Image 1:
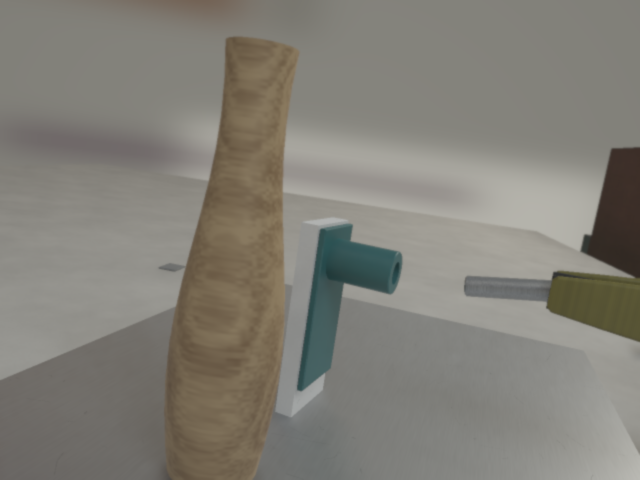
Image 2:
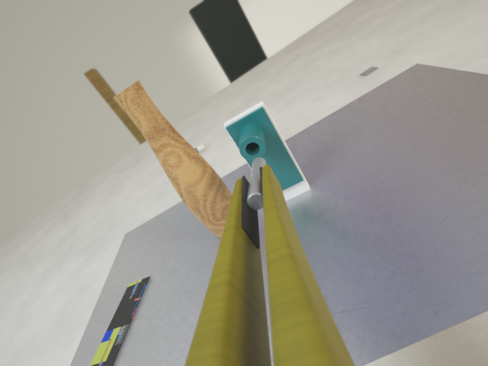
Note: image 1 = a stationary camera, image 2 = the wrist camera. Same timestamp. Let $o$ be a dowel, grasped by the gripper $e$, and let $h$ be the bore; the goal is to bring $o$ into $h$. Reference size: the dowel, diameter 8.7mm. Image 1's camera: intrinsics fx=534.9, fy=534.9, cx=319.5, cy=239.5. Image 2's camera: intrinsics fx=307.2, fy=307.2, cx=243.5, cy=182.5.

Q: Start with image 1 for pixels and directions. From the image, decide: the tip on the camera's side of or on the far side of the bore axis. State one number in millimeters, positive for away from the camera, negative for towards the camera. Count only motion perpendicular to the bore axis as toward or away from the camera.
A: 4.0
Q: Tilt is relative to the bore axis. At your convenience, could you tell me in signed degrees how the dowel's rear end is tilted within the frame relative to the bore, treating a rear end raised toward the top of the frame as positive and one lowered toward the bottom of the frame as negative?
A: +10°
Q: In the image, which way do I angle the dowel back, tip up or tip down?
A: Tip up
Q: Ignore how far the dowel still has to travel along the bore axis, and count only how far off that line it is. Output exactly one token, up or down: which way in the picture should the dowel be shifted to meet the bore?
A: down
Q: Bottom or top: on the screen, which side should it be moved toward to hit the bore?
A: bottom
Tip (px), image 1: (465,285)
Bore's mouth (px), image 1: (395,273)
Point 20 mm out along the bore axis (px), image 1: (441,283)
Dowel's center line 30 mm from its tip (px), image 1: (543,290)
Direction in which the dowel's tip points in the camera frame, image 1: [-0.92, -0.03, 0.39]
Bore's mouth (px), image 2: (252,149)
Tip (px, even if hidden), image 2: (259,163)
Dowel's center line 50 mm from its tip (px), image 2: (257,195)
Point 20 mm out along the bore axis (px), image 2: (253,161)
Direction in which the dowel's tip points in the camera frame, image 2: [0.07, -0.35, 0.93]
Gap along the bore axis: 28.9 mm
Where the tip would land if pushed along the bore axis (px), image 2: (257,145)
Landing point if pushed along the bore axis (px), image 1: (398,270)
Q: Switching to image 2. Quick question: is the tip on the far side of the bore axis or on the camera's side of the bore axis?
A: Camera's side
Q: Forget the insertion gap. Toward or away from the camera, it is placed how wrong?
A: Too much toward the camera
